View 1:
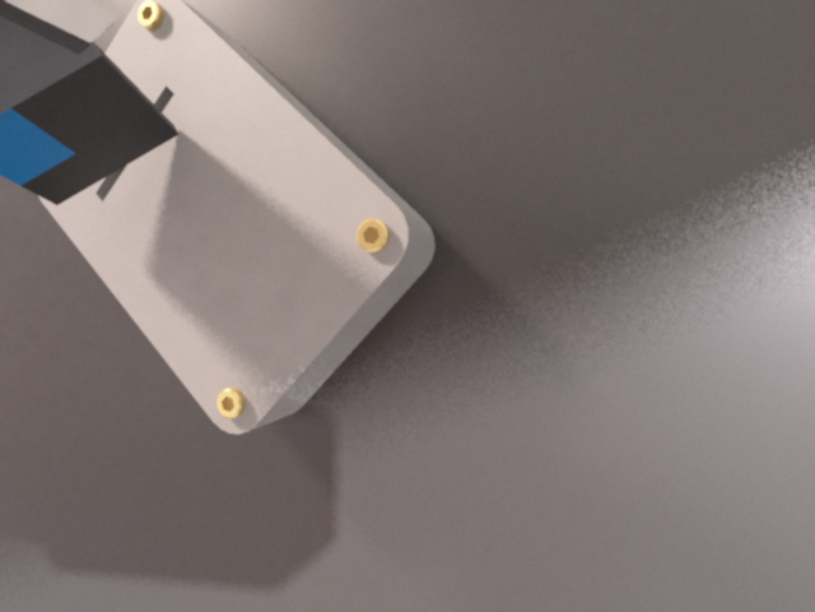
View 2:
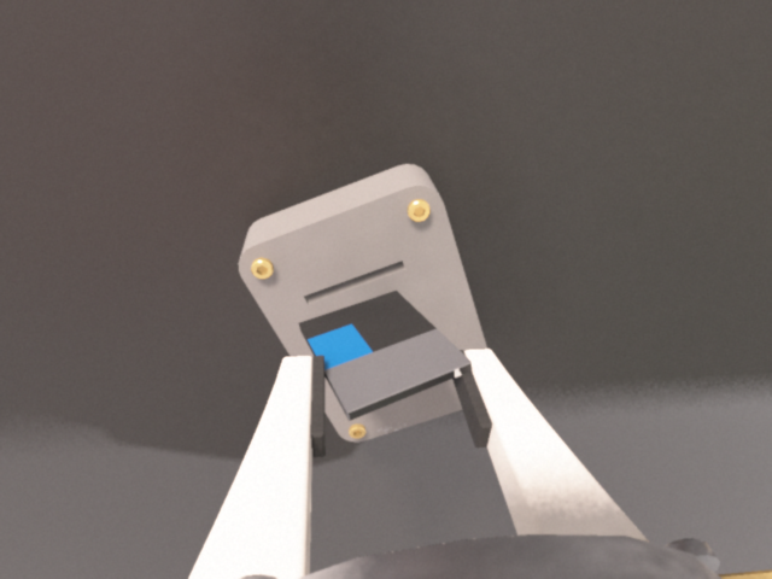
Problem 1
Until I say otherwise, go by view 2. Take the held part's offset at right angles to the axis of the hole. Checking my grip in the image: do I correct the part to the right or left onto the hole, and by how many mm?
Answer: Right, 1.7 mm

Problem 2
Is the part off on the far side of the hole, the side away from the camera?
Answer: Yes

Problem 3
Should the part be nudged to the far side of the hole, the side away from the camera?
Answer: No

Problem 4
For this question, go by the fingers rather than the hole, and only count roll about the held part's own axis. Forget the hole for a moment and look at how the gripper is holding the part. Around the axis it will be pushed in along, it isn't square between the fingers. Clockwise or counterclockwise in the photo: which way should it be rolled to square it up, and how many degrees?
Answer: clockwise, 9.8 degrees

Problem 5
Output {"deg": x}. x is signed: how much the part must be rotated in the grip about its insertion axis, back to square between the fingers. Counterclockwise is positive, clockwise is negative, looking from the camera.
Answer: {"deg": -9.8}

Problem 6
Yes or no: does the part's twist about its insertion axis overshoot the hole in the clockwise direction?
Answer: Yes

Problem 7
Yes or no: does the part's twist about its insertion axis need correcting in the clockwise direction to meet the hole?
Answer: No

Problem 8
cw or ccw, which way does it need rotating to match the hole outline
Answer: ccw

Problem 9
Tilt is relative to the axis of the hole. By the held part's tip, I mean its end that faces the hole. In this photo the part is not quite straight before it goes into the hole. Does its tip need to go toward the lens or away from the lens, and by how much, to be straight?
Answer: Toward the lens, 5.9°

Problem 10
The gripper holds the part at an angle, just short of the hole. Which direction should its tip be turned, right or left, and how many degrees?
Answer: Right, 17.7 degrees
